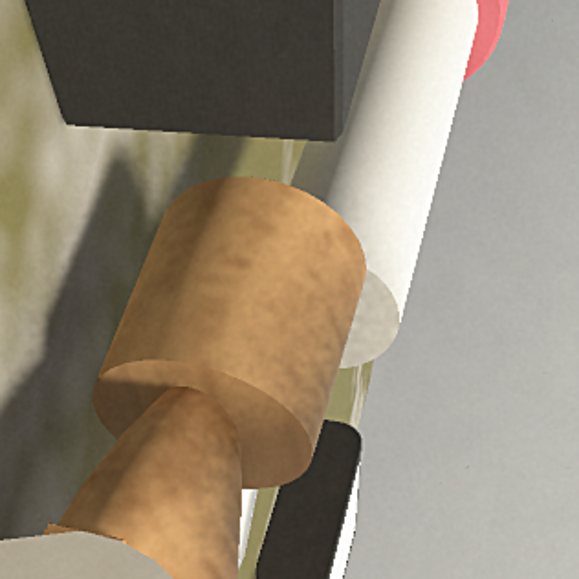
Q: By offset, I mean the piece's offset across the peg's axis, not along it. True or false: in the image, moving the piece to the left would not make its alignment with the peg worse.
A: False

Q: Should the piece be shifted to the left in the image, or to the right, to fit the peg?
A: It should be shifted to the right.

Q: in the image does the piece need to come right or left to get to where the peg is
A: right

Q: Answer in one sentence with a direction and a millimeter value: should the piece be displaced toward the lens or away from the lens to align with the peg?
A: It should be displaced 9.8 mm away from the lens.

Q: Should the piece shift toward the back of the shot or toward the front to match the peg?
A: Toward the back

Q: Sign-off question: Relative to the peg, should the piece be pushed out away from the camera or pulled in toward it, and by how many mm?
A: Out away from the camera, 9.8 mm

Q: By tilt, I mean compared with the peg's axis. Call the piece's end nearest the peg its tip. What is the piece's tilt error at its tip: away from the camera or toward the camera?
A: The tip is off by 9° toward the camera.

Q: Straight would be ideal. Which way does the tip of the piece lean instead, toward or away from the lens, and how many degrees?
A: Toward the lens, 9°
